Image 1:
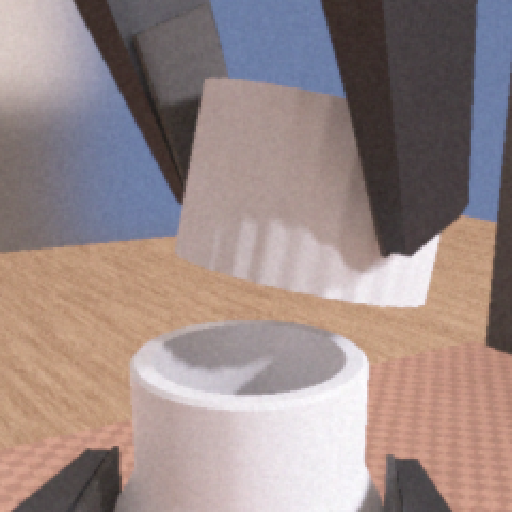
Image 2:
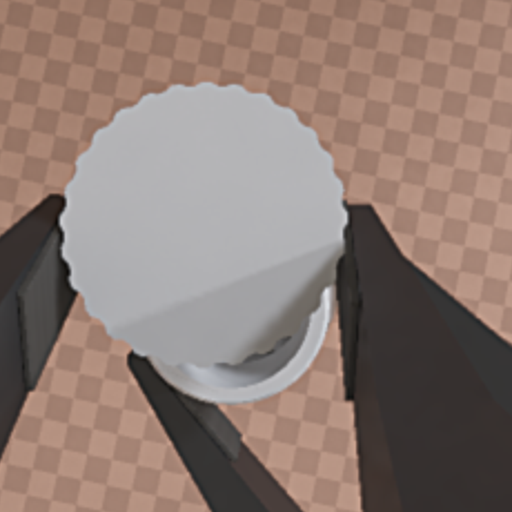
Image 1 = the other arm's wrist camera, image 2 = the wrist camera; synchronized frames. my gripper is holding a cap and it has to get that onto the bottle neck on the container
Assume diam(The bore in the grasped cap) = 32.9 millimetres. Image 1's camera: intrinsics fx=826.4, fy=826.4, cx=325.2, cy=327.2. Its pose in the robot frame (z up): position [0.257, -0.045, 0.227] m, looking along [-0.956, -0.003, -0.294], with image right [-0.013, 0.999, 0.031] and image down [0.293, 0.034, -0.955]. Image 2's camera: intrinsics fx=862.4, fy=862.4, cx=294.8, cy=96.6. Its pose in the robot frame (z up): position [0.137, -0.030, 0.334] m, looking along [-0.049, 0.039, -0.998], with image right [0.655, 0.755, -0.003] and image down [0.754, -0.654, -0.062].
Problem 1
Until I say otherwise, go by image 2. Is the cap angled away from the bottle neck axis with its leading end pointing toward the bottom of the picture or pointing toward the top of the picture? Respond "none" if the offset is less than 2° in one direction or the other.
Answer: down
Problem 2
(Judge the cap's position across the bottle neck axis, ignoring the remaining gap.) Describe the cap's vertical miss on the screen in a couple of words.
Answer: Too far up
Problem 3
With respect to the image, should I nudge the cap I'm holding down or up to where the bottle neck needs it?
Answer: down
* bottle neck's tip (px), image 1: (250, 356)
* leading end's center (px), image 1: (300, 275)
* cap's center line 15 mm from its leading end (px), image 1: (321, 173)
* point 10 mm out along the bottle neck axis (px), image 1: (250, 286)
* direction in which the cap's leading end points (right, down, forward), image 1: [-0.20, 0.96, 0.17]
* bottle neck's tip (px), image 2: (231, 307)
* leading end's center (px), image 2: (213, 239)
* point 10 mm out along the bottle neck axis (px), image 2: (227, 321)
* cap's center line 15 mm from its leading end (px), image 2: (208, 227)
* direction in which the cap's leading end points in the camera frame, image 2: [-0.05, 0.27, 0.96]
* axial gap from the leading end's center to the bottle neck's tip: 8.6 mm
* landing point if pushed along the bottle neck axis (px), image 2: (217, 232)
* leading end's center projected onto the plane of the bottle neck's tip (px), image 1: (299, 331)
